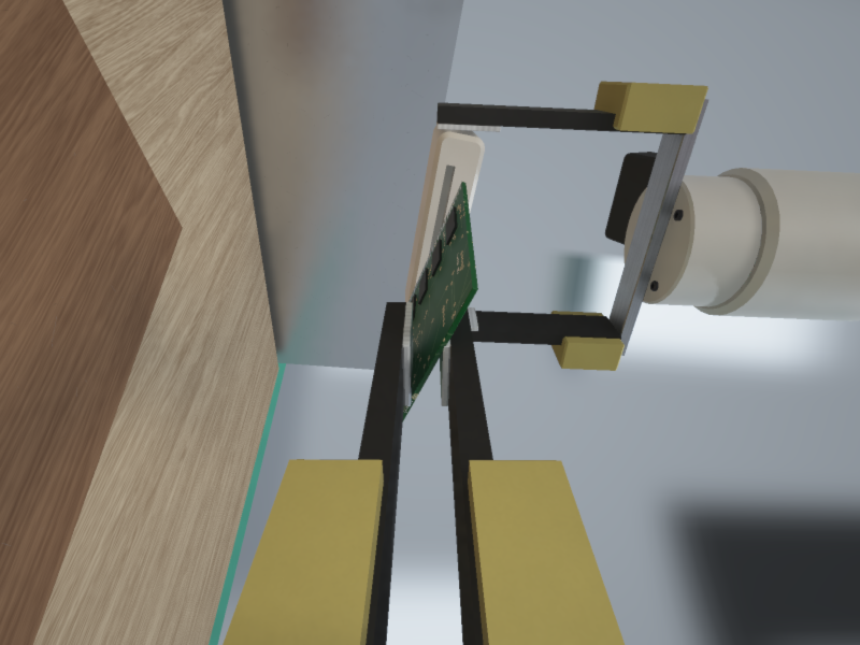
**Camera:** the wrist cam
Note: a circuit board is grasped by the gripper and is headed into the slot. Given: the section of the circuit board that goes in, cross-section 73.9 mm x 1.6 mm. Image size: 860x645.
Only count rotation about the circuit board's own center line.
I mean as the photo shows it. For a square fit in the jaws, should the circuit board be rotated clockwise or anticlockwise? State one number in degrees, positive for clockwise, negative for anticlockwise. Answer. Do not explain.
-20
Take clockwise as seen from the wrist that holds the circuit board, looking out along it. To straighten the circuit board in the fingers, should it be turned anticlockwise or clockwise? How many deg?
Anticlockwise, 20°
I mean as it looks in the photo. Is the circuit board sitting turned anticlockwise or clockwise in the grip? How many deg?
Clockwise, 20°
